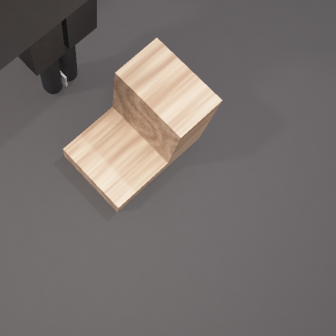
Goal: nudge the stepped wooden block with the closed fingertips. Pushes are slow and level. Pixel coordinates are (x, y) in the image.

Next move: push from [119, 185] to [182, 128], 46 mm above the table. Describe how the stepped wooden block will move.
It slides, and turns counterclockwise by about 35° (seen from above).
